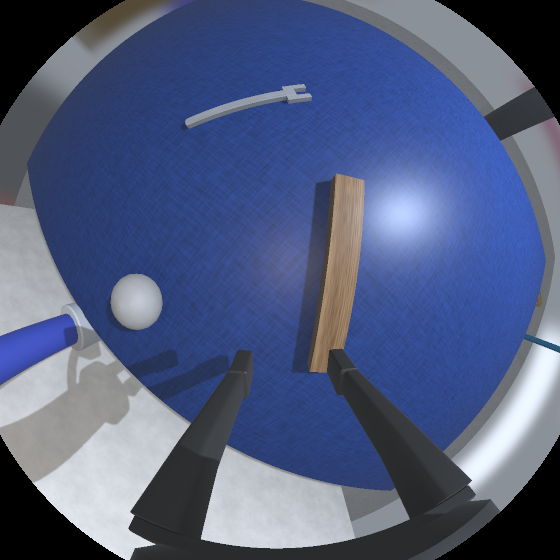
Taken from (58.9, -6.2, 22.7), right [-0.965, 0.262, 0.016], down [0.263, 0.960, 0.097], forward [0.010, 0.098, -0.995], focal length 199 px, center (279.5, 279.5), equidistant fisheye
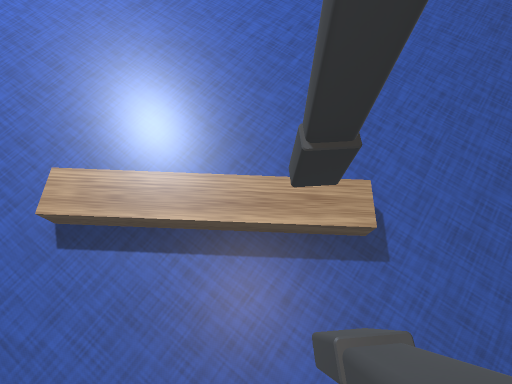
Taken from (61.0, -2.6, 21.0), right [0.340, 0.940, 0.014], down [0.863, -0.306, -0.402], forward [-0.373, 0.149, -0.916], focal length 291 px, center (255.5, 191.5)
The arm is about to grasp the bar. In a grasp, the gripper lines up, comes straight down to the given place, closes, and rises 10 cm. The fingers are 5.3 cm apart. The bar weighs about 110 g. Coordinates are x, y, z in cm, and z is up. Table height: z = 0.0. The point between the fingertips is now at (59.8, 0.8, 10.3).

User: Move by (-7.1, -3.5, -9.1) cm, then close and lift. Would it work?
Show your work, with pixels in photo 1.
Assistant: Open fingertips: (315, 277) and (359, 277)
Their height above the table: 1.2 cm
Way in: clear.
The fingers overlap it by 1.0 cm from their tips.
Width at the pads: 3.7 cm
Once gripped, the pads press on it about 5° from head-on.
Weight: about 110 g
Center of mass: (338, 276), 0.1 cm horizontally from the middle of where it's gripped
The pads can hold that.
Answer: Yes.

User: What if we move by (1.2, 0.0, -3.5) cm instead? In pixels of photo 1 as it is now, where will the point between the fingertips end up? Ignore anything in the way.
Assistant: (274, 346)

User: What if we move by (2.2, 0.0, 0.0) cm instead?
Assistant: (261, 369)

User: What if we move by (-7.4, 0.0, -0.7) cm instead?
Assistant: (382, 328)

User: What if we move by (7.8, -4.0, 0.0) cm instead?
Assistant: (173, 334)
